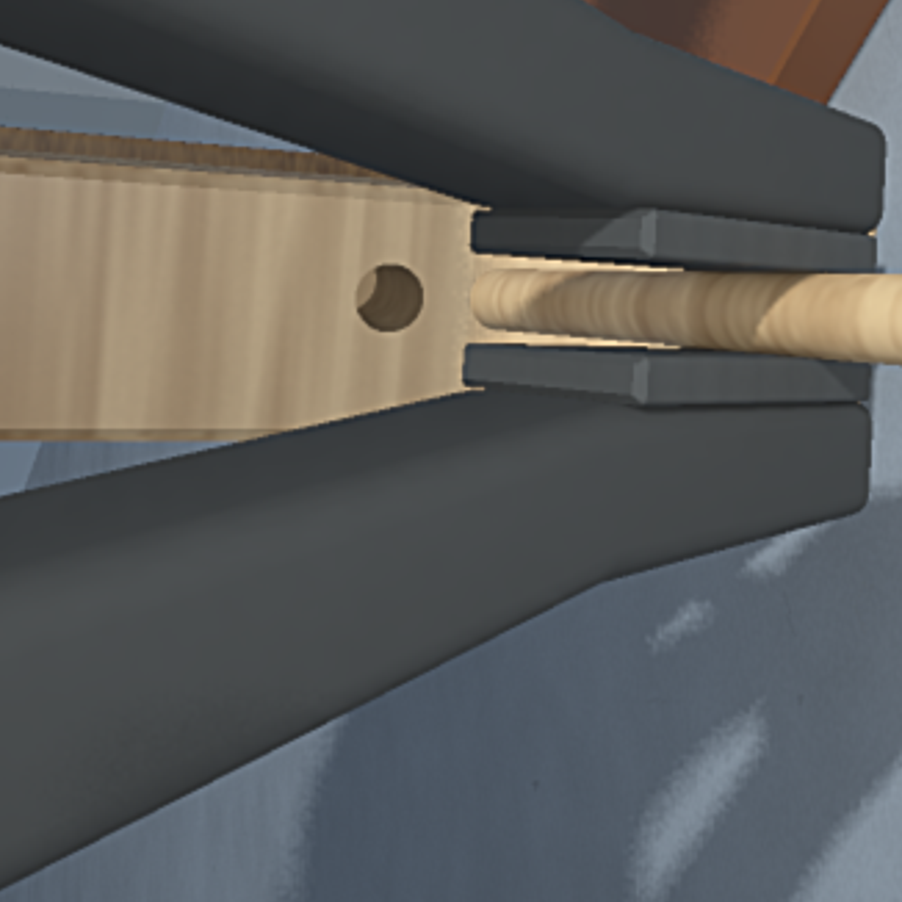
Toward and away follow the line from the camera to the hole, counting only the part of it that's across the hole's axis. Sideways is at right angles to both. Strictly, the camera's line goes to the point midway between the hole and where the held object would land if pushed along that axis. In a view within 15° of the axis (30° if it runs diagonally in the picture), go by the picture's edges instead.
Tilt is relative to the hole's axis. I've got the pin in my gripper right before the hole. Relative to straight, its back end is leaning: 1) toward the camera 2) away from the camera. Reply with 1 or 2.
2

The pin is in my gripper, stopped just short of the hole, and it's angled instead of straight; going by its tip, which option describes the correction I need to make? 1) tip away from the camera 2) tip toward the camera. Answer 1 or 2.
1

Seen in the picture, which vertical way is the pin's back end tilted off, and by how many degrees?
Up, 6.6°

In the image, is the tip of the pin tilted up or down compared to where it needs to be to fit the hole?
down

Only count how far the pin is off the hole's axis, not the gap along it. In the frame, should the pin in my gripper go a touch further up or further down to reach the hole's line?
down

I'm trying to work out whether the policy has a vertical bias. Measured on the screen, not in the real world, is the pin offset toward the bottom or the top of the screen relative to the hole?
Top

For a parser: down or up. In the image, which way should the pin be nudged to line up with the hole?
down

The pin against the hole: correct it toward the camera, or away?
toward the camera

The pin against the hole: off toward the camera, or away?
away

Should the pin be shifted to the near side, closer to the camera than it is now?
Yes
